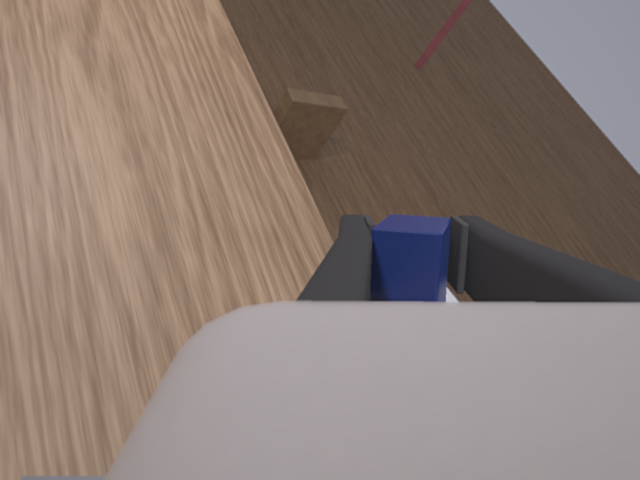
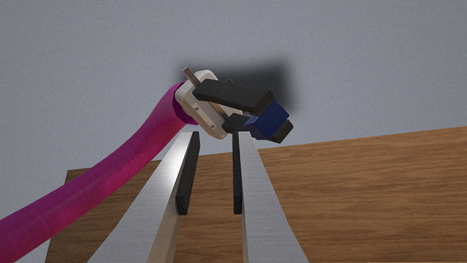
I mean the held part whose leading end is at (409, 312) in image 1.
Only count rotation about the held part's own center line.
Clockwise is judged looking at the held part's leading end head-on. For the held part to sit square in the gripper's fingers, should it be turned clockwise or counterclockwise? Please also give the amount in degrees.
clockwise, 20.3°
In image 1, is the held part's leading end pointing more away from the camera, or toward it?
away
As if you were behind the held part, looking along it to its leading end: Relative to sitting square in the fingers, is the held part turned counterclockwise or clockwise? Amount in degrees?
clockwise, 20.3°
